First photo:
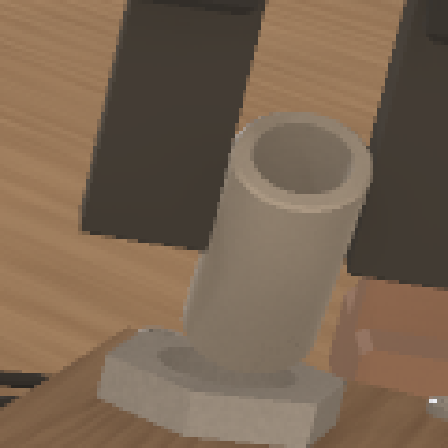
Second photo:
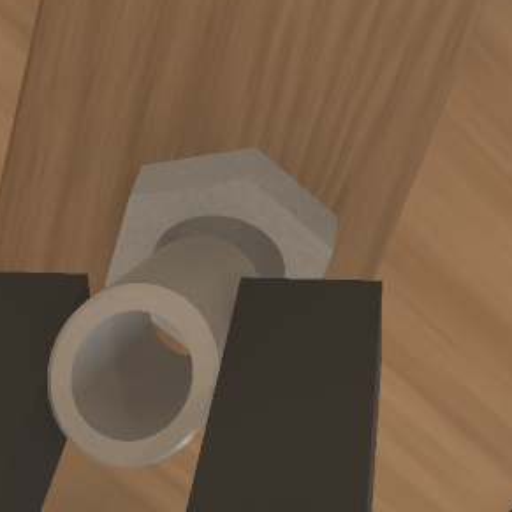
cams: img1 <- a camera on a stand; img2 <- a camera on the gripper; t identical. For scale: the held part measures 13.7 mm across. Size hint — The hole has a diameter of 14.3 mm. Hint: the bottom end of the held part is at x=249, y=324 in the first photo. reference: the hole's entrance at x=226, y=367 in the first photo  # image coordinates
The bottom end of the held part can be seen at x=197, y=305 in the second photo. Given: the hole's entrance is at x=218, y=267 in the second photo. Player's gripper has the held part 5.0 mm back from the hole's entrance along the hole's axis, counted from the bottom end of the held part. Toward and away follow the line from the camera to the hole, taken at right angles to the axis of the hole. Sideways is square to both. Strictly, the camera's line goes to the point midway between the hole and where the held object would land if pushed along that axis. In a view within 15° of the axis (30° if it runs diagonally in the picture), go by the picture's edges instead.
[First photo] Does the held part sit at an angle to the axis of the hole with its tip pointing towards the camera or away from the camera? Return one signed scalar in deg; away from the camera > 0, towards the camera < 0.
+35
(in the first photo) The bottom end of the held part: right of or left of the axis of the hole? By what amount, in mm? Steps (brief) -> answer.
Tip at x=249, y=324, hole at x=226, y=367
Gap along the axis ≈ 5.0 mm
Pushed straight in, it lands at x=238, y=368
Its miss has a component of 12.0 px right
Scale that way ≈ 9.95 px/mm
Offset = 12.0 / 9.95 = 1.2 mm
Answer: 1.2 mm right
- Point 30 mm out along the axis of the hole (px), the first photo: x=293, y=90
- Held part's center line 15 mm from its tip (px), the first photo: x=280, y=229
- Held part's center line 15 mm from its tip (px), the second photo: x=162, y=341
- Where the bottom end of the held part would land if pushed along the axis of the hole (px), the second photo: x=206, y=269
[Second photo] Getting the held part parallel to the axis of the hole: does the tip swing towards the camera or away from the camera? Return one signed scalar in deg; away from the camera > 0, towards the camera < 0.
-34
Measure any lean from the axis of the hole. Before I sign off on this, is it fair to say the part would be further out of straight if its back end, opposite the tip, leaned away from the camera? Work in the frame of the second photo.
No
